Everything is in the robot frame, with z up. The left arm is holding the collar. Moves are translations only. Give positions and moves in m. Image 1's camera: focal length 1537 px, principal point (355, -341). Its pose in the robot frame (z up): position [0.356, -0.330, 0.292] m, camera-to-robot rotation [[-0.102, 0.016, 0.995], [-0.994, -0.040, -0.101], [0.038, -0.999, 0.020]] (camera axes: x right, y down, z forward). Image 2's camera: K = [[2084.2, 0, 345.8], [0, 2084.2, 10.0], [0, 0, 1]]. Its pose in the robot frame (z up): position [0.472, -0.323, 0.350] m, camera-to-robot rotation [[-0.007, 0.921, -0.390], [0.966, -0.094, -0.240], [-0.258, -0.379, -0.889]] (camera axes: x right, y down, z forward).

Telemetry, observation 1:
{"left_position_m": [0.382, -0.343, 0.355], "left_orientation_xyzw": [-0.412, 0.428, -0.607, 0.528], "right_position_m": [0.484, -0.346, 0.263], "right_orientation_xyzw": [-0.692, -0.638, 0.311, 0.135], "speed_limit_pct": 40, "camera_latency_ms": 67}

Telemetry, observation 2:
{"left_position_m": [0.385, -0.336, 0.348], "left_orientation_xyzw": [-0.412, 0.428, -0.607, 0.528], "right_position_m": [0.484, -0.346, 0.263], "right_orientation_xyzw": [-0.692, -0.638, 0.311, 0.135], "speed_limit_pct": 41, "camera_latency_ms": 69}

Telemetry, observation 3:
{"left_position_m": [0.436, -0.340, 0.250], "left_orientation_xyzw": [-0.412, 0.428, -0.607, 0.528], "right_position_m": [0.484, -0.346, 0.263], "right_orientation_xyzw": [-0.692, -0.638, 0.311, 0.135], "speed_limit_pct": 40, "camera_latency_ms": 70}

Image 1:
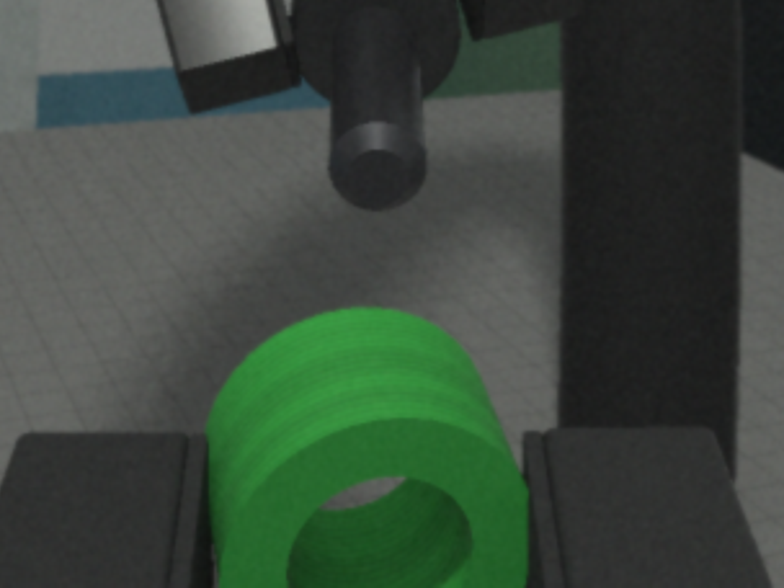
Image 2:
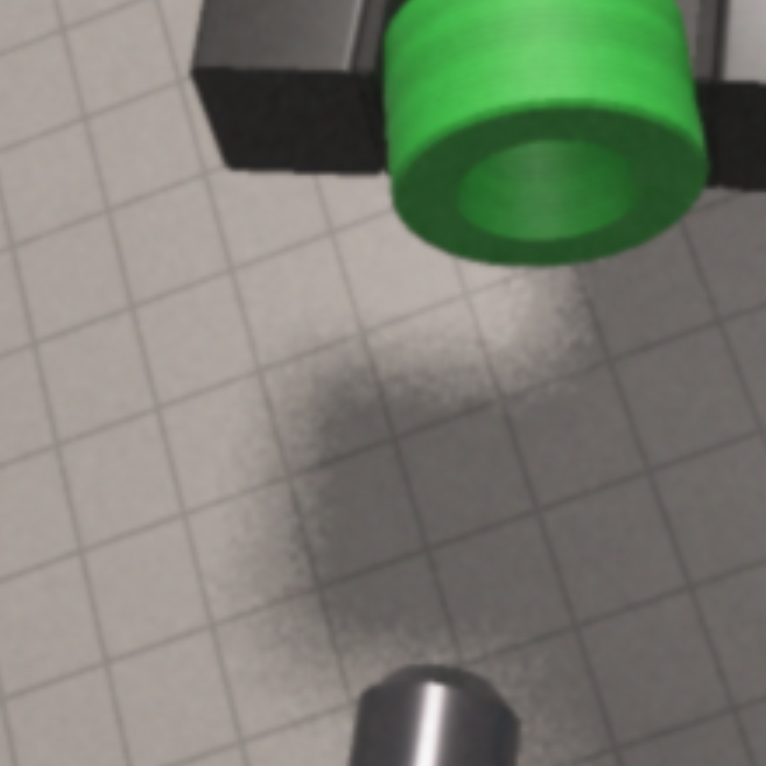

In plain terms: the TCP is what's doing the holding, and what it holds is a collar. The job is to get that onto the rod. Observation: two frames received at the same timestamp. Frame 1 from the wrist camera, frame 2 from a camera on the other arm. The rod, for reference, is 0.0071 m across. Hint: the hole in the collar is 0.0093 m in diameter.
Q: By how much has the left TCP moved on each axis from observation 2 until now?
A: [0.051, -0.004, -0.098]
